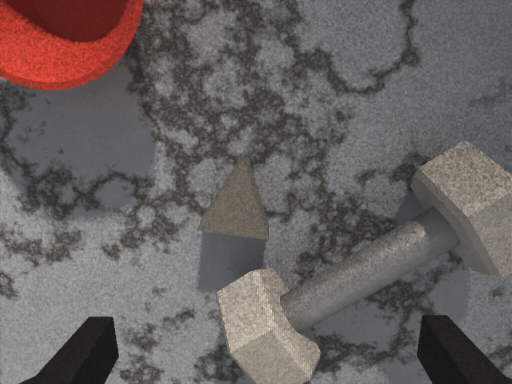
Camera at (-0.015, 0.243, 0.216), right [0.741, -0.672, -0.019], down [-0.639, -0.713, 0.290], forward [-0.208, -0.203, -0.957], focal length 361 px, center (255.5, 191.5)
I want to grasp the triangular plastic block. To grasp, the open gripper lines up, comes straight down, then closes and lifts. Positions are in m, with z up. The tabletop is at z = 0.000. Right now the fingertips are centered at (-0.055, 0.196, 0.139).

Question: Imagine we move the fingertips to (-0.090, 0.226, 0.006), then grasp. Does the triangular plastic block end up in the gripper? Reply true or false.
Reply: false
